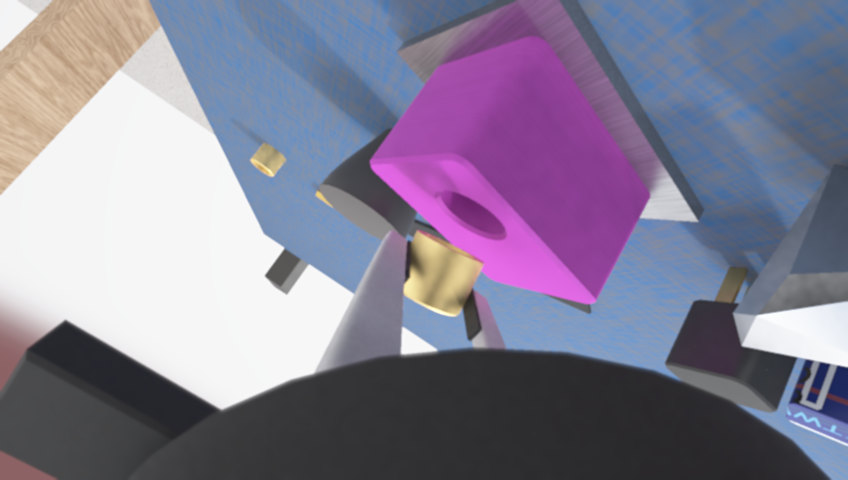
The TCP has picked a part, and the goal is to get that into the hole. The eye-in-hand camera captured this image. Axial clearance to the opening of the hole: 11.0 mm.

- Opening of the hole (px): [470, 216]
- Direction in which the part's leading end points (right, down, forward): [0.44, -0.90, -0.08]
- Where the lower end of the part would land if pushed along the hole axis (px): [470, 216]
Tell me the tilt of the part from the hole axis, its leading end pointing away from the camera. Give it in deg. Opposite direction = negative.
-20
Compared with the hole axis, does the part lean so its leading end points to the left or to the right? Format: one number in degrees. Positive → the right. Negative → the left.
-6
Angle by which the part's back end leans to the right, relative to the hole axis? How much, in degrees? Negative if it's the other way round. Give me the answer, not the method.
6
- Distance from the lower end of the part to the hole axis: 0 mm
